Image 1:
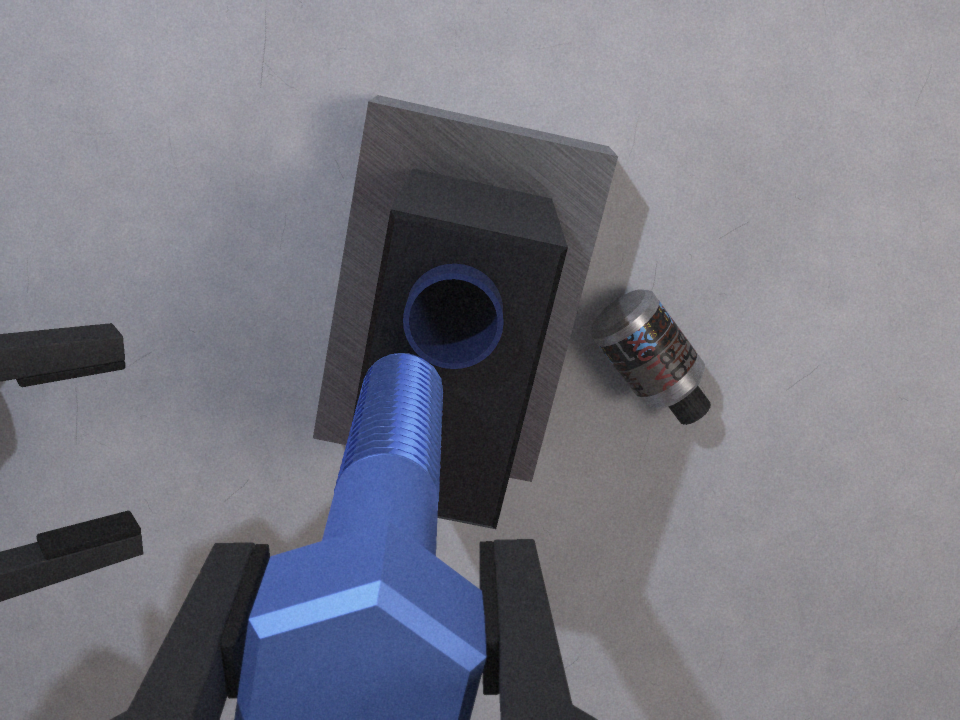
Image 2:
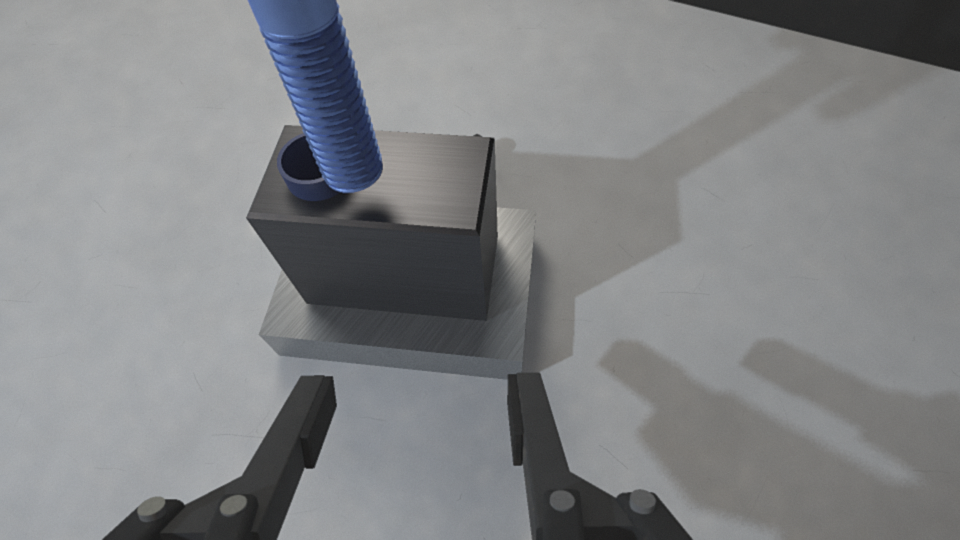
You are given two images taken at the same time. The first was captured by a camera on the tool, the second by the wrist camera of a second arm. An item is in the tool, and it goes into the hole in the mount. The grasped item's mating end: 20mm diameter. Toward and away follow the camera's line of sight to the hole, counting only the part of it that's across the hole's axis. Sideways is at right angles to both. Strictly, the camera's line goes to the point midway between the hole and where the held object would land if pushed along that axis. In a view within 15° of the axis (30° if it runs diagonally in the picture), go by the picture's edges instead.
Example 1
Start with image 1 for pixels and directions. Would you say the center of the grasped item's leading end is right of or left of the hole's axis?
left
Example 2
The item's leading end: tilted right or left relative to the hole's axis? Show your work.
Leading end at [402, 389]
50 mm back along its center line: [388, 487]
If it were straight, that would be at [378, 487]
The difference has a component of 9.4 px right
At about 5.22 px/mm, that's 9.4 / 5.22 = 1.8 mm
Its rear end leans asin(1.8 / 50) = 2° that way, so its leading end points left
Final answer: left
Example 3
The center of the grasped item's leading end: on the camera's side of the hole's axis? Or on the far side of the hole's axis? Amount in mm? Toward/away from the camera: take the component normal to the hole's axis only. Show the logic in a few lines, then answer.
Image 1: leading end at [402, 389], hole at [453, 322]
Image 2: leading end at [354, 171], hole at [312, 156]
Let g be the gap along the axis, d the offset away from image 1's camera, and s the offset to the right in image 1
s ≈ -9.0 mm
In image 1 it looks 17.8 mm out along the axis: 0.31 g + 0.95 d + 0.06 s = 17.8
In image 2 it looks -9.0 mm out along the axis: 0.72 g - 0.38 d + 0.58 s = -9.0
Solving: g = 4.2 mm, d = 17.9 mm
Final answer: far side, 17.9 mm
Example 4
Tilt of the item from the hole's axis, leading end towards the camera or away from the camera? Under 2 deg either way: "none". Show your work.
Leading end at [402, 389]
50 mm back along its center line: [388, 487]
If it were straight, that would be at [378, 487]
The difference has a component of 2.1 px towards the camera
At about 4.6 px/mm, that's 2.1 / 4.6 = 0.5 mm
Its rear end leans asin(0.5 / 50) = 1° that way, so its leading end points away from the camera
Final answer: none
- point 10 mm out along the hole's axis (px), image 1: [451, 335]
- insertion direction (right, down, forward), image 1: [0.02, -0.36, 0.93]
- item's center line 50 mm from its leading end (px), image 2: [304, 31]
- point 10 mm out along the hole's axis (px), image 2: [302, 135]
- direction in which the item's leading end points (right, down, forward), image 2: [0.05, 0.54, 0.84]
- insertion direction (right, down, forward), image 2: [0.05, 0.51, 0.86]
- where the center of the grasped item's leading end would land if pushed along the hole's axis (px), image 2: [357, 179]
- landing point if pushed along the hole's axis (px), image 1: [404, 382]
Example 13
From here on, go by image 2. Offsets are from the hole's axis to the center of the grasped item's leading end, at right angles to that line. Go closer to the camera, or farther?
Farther.
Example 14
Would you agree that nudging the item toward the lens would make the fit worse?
Yes
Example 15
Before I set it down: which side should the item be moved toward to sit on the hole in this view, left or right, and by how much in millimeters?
Left, 10.8 millimeters
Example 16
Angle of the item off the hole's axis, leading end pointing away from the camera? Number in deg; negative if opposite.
-2
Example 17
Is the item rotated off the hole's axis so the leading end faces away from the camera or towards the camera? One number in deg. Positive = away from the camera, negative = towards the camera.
-2
